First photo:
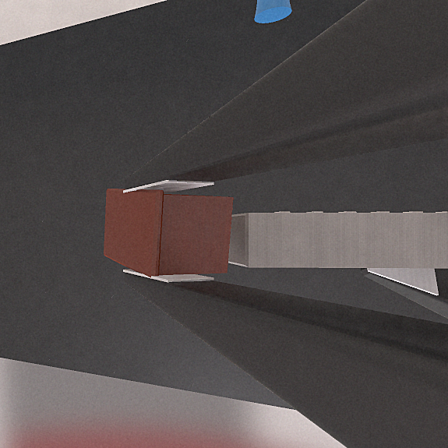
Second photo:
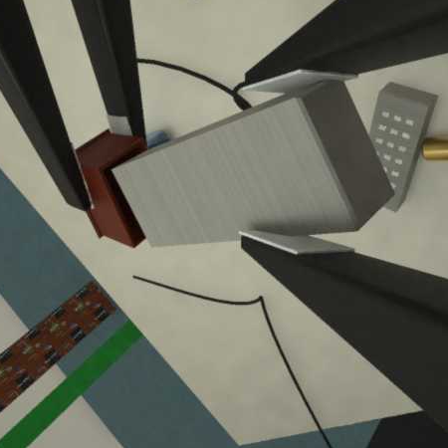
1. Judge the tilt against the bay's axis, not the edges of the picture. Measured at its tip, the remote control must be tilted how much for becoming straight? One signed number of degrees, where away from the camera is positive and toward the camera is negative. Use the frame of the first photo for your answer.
-19°
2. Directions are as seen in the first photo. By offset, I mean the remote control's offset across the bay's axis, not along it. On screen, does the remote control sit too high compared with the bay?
No
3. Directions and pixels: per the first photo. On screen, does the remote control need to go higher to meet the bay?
Yes
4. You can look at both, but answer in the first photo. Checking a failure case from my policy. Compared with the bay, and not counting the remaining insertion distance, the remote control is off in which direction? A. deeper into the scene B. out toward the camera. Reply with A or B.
B
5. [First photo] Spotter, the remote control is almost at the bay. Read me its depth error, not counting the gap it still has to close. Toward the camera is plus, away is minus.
+2.5 mm
